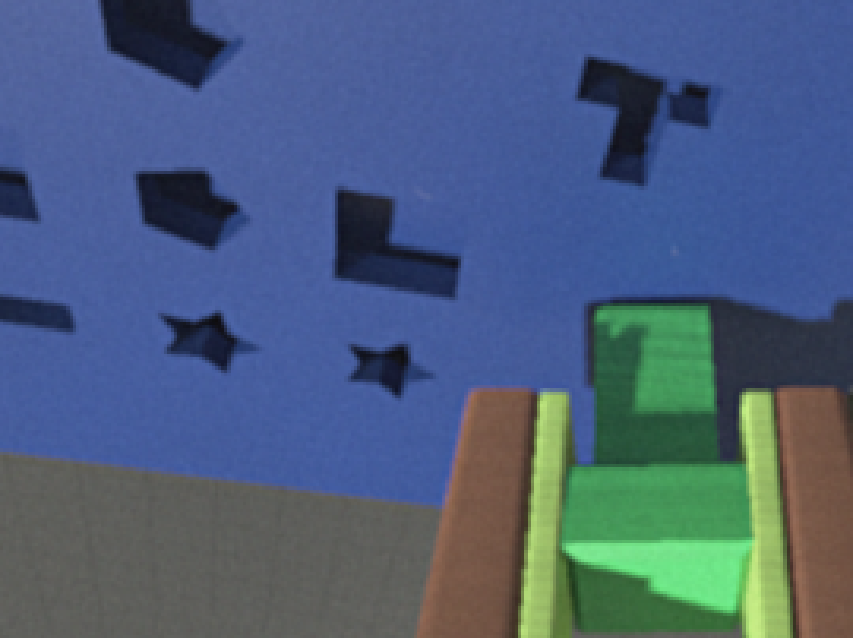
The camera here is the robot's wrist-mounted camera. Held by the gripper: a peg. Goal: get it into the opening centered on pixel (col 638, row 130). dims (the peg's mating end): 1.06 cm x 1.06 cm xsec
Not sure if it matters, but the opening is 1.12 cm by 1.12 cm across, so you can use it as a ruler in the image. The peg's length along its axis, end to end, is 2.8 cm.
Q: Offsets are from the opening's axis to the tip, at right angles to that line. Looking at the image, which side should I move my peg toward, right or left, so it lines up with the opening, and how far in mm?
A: Left, 1.0 mm

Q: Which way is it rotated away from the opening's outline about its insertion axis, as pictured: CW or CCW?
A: CCW

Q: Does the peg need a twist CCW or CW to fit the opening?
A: It needs a 16° twist CW.

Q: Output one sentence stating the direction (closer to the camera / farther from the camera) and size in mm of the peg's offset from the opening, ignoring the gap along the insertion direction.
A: The peg is 24.1 mm farther from the camera.

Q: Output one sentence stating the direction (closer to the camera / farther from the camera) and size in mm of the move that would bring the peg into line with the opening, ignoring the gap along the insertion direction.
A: Move it 24.1 mm closer to the camera.
